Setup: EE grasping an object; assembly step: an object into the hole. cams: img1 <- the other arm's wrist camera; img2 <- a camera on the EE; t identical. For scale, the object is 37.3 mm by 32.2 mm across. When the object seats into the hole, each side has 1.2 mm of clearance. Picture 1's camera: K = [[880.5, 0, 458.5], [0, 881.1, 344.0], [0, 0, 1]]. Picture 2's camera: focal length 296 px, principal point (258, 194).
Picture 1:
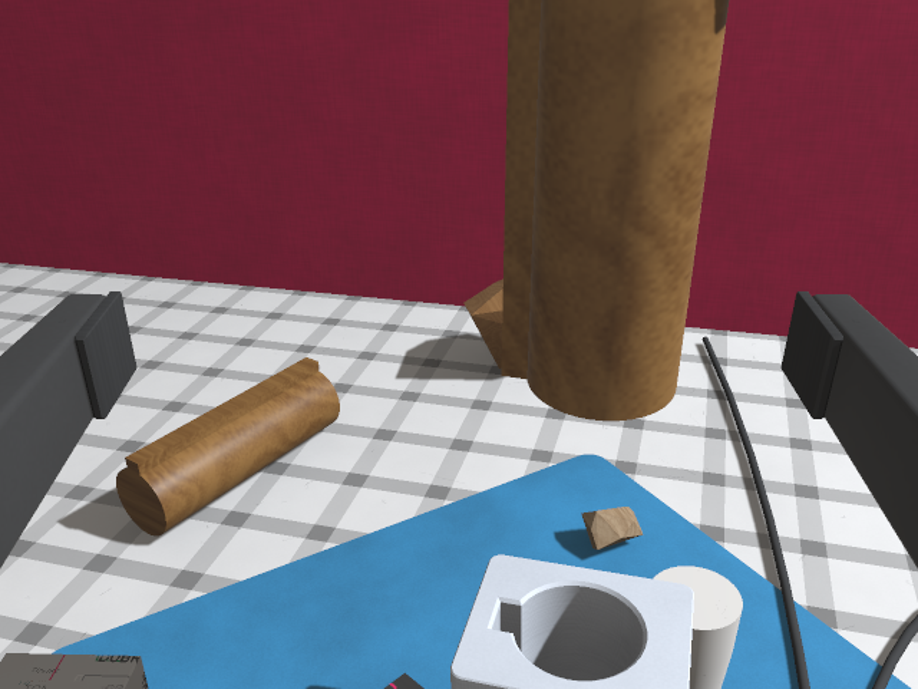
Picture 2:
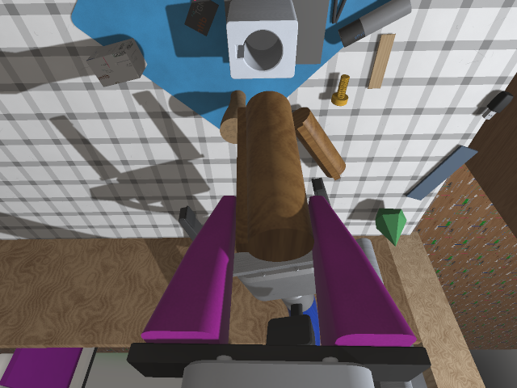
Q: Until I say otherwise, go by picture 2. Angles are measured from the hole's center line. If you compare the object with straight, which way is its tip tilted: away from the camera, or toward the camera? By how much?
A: Toward the camera, 3 degrees

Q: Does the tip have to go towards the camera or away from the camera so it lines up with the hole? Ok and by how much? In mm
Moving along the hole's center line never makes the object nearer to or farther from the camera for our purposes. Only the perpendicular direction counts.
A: Towards, 7.9 mm

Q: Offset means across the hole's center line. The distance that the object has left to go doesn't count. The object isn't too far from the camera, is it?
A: Yes, it is.

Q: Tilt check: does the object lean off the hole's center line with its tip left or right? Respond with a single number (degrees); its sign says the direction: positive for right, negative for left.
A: -2

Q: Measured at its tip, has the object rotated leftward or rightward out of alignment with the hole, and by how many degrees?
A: Leftward, 2°
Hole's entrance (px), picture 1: (577, 627)
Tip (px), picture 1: (600, 379)
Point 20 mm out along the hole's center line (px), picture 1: (580, 568)
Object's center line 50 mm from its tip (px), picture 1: (620, 154)
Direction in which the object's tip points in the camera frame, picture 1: [0.01, 0.87, 0.49]
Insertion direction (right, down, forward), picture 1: [0.02, 0.90, 0.44]
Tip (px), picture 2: (268, 111)
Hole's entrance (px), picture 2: (262, 51)
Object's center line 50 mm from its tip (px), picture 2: (272, 161)
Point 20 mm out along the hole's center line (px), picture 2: (262, 62)
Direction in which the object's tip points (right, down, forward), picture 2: [-0.03, -0.78, 0.63]
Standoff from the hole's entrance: 79.9 mm
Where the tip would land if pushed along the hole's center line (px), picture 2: (265, 60)
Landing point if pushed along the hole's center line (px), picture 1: (585, 651)

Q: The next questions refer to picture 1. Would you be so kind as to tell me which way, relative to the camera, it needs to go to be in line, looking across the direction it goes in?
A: Away from the camera

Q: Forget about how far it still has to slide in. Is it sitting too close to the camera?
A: Yes

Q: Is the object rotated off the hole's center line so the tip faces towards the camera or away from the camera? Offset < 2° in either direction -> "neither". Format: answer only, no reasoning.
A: Away

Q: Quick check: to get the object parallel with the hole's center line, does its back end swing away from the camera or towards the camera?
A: Away
